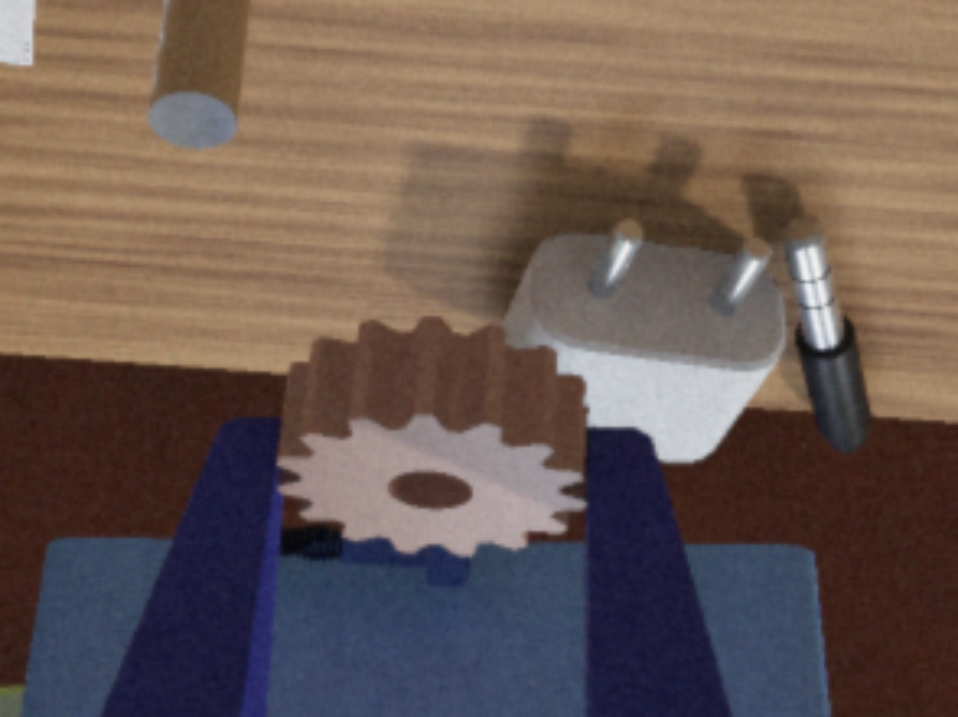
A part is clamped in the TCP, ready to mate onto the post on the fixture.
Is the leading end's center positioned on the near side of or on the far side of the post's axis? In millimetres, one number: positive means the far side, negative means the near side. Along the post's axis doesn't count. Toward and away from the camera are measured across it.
25.1
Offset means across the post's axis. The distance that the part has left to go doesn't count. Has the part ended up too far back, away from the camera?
Yes
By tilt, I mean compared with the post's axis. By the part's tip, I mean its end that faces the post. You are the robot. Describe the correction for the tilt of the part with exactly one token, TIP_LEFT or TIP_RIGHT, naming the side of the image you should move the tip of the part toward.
TIP_LEFT
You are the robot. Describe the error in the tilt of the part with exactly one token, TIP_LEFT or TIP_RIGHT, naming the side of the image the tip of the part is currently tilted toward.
TIP_RIGHT
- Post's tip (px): [192, 121]
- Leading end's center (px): [437, 395]
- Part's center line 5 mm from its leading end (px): [432, 454]
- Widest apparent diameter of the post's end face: 89 px
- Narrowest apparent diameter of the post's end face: 56 px
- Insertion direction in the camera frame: [0.05, -0.84, 0.53]
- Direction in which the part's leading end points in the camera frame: [0.09, -0.85, 0.51]
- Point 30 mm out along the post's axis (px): [138, 538]
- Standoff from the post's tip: 4.6 mm
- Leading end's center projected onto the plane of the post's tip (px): [438, 345]
